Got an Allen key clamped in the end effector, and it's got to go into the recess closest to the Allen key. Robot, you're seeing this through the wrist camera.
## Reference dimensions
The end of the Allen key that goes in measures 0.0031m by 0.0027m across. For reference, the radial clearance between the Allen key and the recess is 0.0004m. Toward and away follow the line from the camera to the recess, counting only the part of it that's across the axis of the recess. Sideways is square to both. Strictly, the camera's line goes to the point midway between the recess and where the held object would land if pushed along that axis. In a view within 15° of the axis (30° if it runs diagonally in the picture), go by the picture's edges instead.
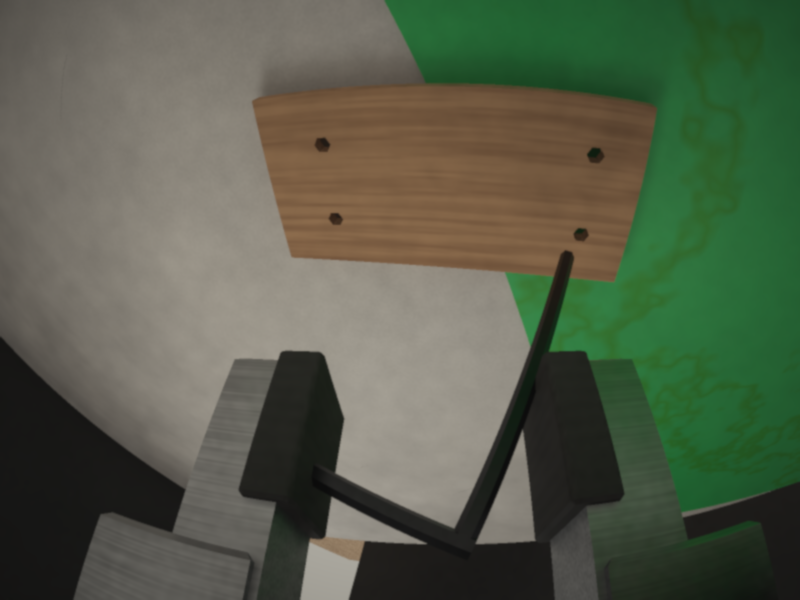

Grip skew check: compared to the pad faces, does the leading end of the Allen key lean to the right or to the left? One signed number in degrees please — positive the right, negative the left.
24

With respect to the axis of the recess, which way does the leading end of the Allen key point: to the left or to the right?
Right

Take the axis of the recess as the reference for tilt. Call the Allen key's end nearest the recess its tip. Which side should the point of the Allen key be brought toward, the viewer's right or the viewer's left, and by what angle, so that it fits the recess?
The viewer's left, 15°

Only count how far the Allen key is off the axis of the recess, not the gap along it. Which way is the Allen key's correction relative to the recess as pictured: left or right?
Right

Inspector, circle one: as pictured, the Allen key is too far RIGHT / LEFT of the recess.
Left
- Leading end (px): [567, 255]
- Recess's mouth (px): [581, 234]
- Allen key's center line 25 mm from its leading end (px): [543, 337]
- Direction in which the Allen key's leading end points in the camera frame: [0.46, -0.62, 0.63]
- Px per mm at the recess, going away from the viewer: 3.7
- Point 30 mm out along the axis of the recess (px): [604, 329]
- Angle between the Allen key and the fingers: 24°
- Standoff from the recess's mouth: 8.8 mm
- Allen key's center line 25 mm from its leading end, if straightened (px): [583, 344]
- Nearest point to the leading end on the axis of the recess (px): [587, 256]
